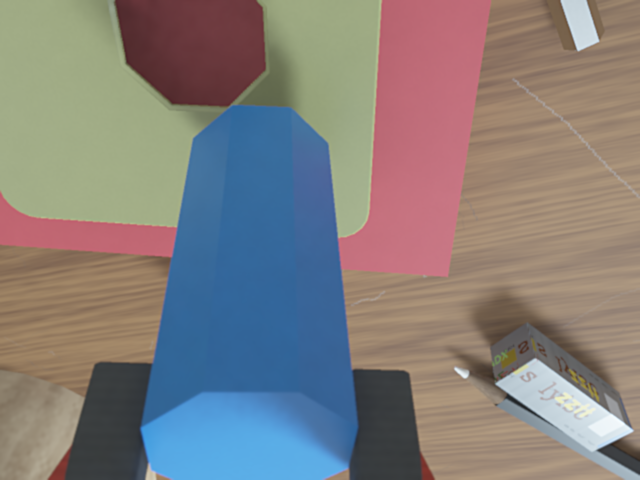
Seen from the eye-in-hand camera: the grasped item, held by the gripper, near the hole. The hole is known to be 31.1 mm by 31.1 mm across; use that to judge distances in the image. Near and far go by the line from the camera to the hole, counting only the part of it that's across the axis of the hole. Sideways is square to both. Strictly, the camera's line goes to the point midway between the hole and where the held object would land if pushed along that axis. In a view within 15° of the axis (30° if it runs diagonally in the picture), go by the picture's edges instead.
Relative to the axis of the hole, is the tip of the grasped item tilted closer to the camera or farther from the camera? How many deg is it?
closer, 2 degrees
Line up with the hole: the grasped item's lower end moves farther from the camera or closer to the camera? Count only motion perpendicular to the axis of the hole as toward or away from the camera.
closer
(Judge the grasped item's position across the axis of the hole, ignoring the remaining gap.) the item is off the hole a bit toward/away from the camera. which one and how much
away, 9 mm
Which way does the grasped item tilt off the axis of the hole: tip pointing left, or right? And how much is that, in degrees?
left, 12 degrees
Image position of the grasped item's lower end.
[261, 163]
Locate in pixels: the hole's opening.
[190, 37]
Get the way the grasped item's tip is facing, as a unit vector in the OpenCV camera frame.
[-0.05, -0.69, 0.72]
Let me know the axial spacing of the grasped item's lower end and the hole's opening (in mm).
13 mm
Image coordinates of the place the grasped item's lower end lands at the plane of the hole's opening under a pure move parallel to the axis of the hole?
[272, 136]
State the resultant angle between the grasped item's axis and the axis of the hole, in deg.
12 degrees
